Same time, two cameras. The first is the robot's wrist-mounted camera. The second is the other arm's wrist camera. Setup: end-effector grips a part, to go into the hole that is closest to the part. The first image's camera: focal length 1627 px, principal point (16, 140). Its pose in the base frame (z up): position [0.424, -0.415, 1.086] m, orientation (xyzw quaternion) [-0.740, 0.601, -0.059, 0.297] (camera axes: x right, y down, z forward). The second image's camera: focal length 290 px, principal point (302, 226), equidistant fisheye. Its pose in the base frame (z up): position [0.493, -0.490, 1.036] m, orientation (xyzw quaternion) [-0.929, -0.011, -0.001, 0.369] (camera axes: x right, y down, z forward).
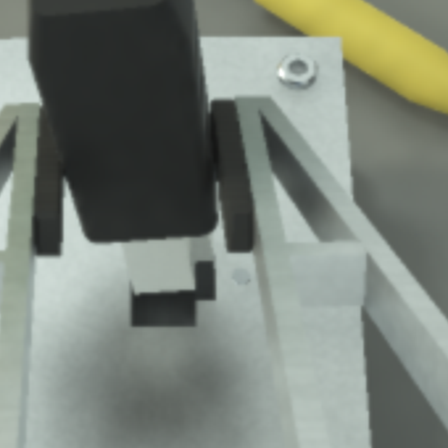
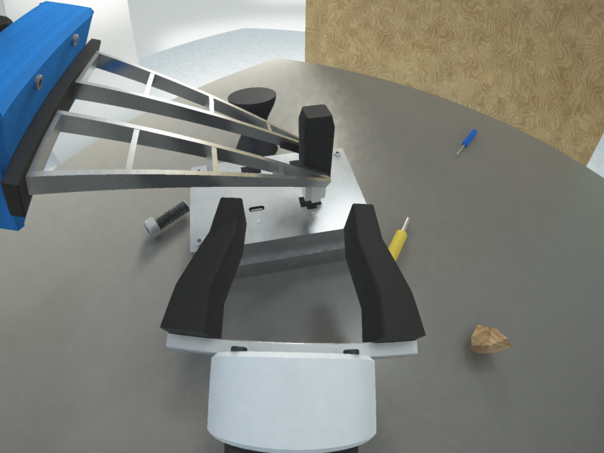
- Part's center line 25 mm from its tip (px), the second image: (314, 162)
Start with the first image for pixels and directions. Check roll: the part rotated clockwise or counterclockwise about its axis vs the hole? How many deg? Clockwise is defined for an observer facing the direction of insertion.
2° counterclockwise
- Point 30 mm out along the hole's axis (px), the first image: (163, 137)
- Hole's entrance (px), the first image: (163, 276)
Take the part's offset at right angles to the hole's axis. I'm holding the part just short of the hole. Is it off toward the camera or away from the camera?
It's off away from the camera.
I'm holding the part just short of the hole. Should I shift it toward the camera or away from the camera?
I should shift it toward the camera.
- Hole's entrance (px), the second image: (310, 200)
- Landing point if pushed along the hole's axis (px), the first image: (162, 262)
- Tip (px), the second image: (313, 195)
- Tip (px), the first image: (162, 244)
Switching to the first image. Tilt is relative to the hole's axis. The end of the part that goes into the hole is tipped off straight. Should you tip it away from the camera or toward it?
toward
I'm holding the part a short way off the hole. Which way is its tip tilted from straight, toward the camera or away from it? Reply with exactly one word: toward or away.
away
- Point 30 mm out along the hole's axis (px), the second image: (314, 164)
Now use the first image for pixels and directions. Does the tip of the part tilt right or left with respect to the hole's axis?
Right
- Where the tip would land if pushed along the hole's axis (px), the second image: (312, 200)
